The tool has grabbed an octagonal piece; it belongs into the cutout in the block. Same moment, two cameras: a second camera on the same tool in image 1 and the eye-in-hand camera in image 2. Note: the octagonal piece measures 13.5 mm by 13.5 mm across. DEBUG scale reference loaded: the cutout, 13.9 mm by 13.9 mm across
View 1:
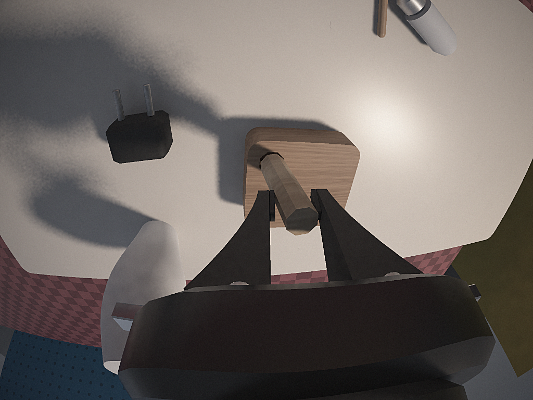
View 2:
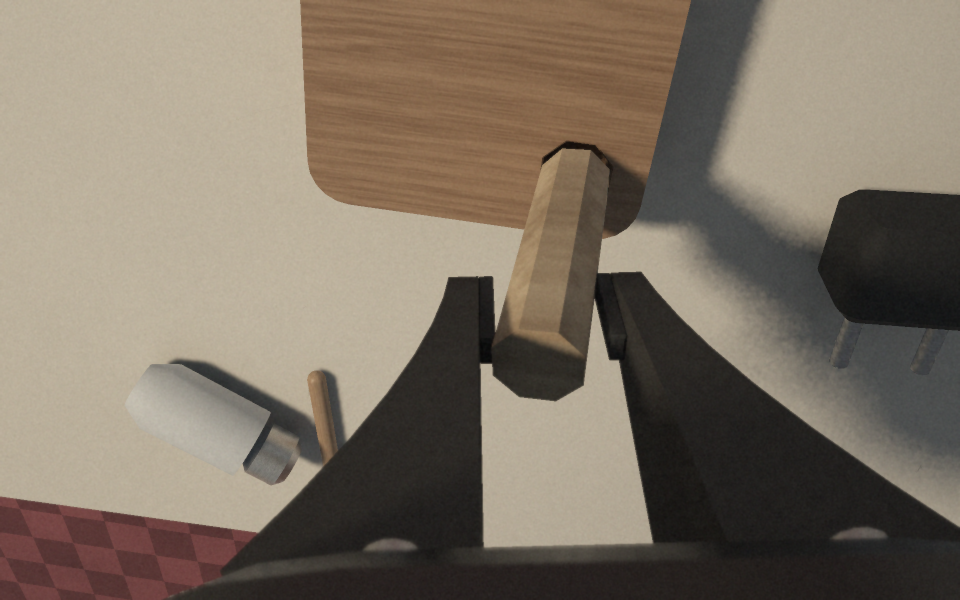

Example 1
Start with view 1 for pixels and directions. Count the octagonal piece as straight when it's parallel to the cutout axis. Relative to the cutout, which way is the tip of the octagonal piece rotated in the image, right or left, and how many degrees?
Left, 5 degrees

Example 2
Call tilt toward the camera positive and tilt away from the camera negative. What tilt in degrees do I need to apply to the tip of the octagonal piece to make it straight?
+3°

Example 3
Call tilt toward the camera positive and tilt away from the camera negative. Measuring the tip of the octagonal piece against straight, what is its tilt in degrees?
-3°
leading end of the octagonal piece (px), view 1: (272, 164)
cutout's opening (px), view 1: (271, 163)
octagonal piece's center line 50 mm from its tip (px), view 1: (298, 214)
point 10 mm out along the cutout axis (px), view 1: (274, 171)
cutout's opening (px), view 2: (575, 175)
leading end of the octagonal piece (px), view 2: (575, 179)
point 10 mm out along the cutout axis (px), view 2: (574, 197)
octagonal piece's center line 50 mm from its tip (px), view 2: (542, 341)
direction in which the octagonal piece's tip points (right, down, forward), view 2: [0.20, -0.61, 0.77]
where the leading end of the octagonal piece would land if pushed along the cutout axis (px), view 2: (575, 175)
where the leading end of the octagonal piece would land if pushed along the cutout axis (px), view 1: (271, 163)
